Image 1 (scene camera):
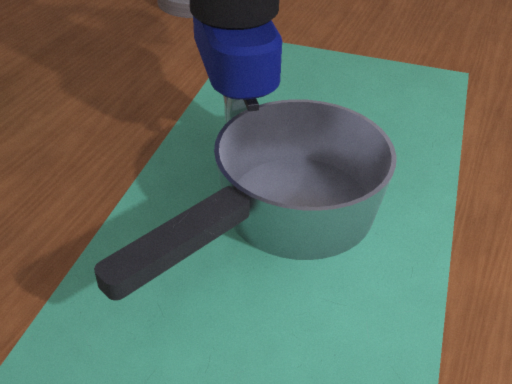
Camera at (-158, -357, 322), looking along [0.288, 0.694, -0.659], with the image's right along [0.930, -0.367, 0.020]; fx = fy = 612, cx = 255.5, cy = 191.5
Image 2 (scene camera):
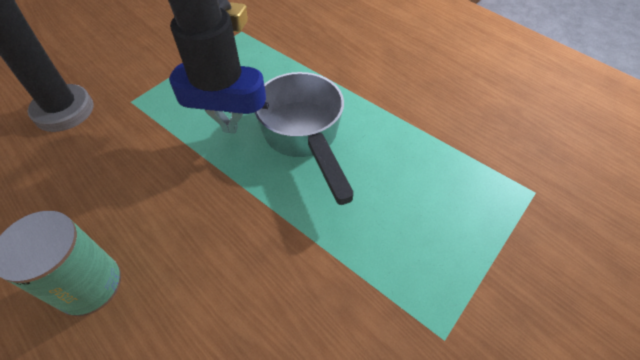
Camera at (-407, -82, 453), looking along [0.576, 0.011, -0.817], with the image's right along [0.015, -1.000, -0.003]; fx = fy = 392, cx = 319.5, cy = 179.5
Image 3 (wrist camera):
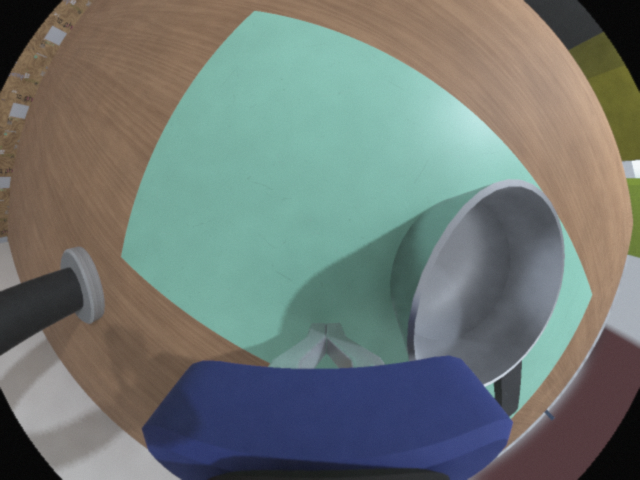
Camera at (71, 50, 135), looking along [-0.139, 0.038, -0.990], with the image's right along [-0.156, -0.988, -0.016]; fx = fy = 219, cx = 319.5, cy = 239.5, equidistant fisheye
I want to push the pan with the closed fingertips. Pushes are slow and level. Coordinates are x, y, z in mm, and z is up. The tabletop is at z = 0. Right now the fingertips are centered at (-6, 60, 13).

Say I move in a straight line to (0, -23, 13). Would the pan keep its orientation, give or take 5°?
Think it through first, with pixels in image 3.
The push goes from (326, 332) to (445, 299).
In image 3, it goes mostly right.
The center of mass is at (478, 292). Projected to the push's height, it's at (472, 288).
The push's line passes through the center of mass.
Pushing right, through the center of mass, slides it with almost no turn.
Answer: Yes

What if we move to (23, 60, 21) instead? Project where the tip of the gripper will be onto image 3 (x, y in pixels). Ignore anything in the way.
(318, 296)

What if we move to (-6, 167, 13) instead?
(188, 337)

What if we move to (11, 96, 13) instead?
(266, 315)

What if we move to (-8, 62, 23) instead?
(323, 344)
